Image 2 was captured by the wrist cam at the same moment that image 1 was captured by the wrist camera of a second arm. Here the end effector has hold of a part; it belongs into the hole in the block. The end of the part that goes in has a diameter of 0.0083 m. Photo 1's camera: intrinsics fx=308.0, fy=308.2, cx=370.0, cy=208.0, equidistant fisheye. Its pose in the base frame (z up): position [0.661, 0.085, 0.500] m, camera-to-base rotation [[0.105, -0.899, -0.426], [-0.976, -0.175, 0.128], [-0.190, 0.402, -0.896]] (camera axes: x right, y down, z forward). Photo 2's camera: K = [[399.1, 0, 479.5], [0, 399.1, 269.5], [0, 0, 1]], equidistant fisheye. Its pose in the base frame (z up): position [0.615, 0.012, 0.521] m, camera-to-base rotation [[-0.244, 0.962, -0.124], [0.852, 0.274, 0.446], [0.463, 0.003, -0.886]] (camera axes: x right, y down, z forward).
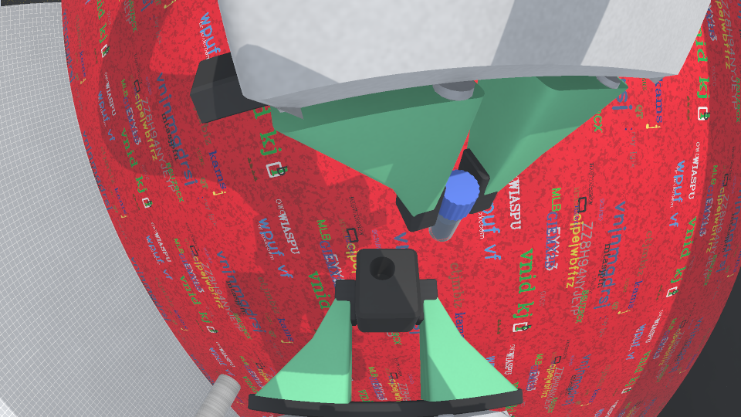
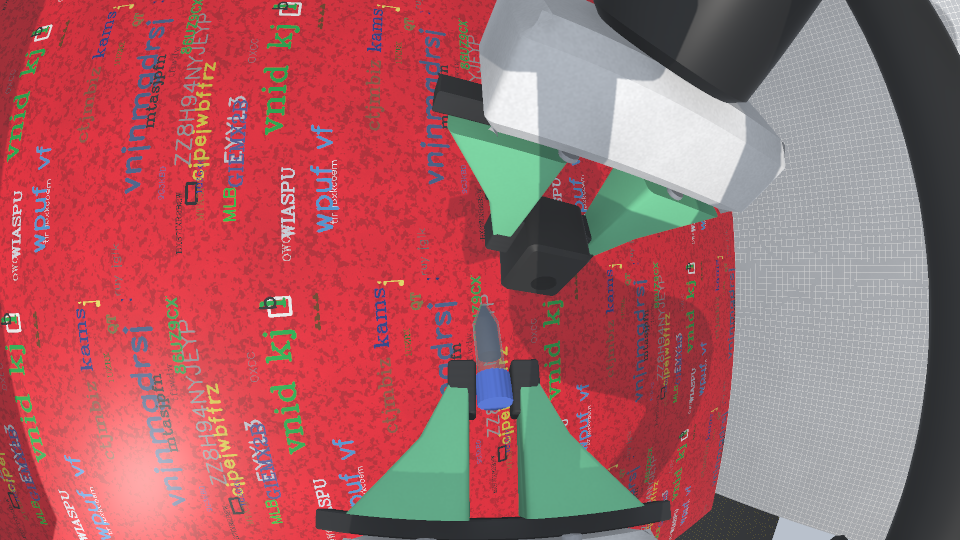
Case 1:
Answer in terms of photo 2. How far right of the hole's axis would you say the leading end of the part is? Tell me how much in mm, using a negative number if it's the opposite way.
-21
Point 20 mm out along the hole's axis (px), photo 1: [384, 239]
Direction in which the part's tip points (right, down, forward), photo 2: [-0.10, -0.75, 0.65]
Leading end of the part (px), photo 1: [437, 238]
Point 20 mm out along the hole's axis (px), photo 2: [549, 338]
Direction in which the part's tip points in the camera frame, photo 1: [0.03, 0.45, 0.89]
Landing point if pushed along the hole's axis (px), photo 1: [433, 248]
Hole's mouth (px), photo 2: [543, 283]
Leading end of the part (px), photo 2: [483, 304]
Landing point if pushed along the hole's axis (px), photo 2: [482, 285]
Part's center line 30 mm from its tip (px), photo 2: [493, 388]
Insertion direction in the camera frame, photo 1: [0.00, 0.59, 0.81]
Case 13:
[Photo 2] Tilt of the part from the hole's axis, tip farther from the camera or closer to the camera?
Farther
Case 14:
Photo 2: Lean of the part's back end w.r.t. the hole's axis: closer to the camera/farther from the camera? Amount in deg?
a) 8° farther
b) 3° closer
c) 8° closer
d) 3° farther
c
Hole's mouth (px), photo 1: [382, 268]
